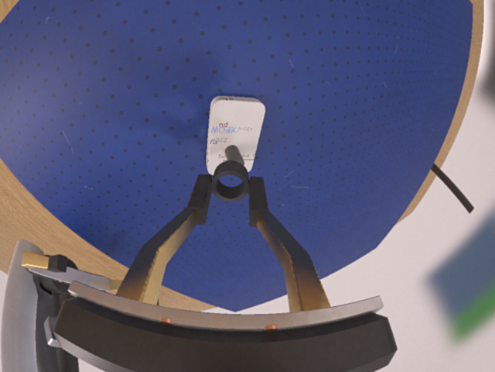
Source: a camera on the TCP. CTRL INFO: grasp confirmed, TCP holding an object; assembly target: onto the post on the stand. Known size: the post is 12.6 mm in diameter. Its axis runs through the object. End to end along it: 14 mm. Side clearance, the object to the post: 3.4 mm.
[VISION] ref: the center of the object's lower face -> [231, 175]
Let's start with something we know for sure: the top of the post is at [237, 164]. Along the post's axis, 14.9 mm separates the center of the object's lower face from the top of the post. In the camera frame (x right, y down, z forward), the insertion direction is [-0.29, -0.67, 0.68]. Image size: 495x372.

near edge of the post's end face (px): [235, 158]
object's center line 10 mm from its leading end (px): [230, 183]
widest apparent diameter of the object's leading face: 35 px
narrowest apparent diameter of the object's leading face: 29 px
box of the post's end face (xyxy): [229, 158, 244, 170]
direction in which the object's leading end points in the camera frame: [-0.02, -0.57, 0.82]
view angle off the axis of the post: 40°
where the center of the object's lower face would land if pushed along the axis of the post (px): [226, 163]
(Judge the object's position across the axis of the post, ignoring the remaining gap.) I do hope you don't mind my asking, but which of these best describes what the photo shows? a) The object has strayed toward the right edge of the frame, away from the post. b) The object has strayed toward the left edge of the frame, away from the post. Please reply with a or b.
b
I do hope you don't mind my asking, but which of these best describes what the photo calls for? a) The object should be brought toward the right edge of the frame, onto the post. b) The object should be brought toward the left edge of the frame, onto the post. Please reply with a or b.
a
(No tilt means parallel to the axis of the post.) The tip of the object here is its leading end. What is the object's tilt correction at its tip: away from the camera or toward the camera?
The tip needs 14° toward the camera.
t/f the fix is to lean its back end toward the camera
false
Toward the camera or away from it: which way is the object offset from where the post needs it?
Toward
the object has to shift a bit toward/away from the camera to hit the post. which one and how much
away, 4.6 mm
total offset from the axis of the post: 8.7 mm
